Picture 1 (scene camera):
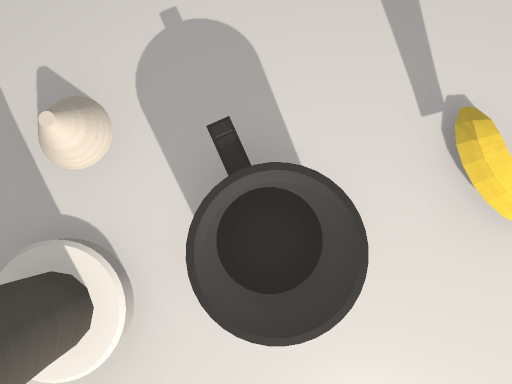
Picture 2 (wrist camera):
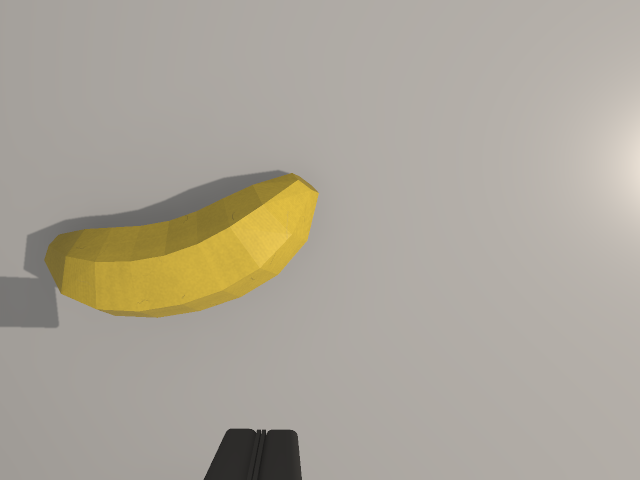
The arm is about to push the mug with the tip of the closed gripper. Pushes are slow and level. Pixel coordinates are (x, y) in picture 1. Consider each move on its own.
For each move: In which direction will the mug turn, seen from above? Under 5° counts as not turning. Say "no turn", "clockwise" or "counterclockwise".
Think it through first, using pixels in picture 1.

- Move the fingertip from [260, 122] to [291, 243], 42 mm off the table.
Center of mass: [267, 234]
Looking along the push, its line passes 12 mm left of the center of mass.
Pushing on the left turns it clockwise.
Answer: clockwise

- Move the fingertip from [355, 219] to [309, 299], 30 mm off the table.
Center of mass: [267, 234]
Looking along the push, its line passes 43 mm left of the center of mass.
Pushing on the left turns it clockwise.
Answer: clockwise
